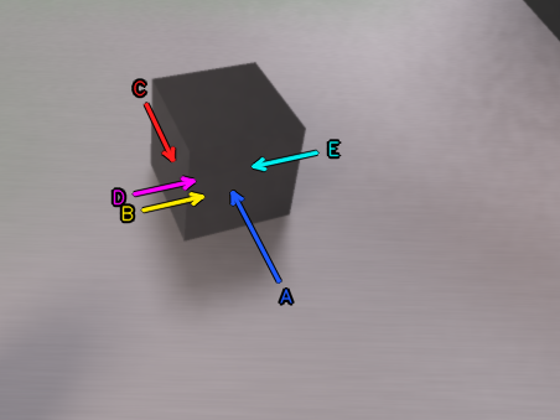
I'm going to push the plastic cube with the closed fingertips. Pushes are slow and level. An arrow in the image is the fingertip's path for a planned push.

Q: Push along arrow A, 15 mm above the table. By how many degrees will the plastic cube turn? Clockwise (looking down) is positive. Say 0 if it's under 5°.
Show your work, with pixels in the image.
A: The push goes from (278, 281) to (232, 192).
In the image, it goes mostly up.
The center of mass is at (221, 147). Projected to the push's height, it's at (219, 166).
The push's line passes through the center of mass.
Pushing up, through the center of mass, slides it with almost no turn.
Answer: 0
